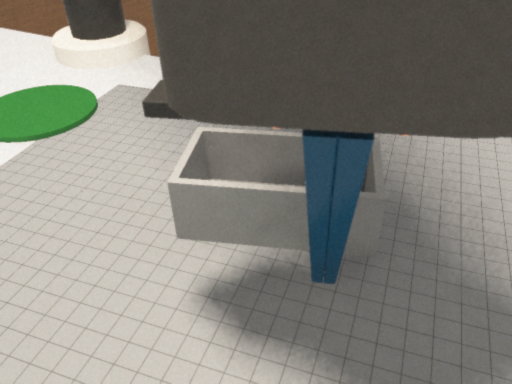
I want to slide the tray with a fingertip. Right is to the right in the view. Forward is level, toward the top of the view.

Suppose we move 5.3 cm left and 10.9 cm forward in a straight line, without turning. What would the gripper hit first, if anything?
The tray
